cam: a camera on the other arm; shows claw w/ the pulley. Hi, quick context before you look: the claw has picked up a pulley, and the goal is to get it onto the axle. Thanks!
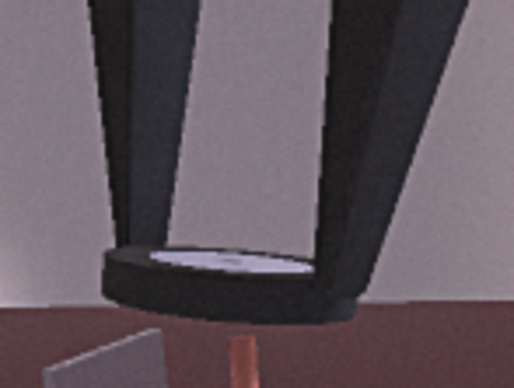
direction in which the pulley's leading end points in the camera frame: [-0.06, 0.97, 0.25]
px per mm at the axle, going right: 4.4
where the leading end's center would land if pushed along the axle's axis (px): (229, 337)
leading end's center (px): (226, 303)
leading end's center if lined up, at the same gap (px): (239, 303)
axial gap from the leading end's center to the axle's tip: 8 mm
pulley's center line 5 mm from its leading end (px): (229, 282)
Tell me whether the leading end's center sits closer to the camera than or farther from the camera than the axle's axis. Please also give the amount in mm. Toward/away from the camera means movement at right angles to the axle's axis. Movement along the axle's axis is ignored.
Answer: Unclear from this view: somewhere between 13 mm closer and 6 mm farther. A closer look or another angle would help.
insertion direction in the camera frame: [0.12, 0.96, 0.25]
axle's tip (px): (241, 337)
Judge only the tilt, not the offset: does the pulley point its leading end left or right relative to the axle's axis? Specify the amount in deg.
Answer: left, 10 degrees
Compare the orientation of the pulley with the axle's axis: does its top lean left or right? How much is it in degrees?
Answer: right, 10 degrees
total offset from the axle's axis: 3 mm
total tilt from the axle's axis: 10 degrees
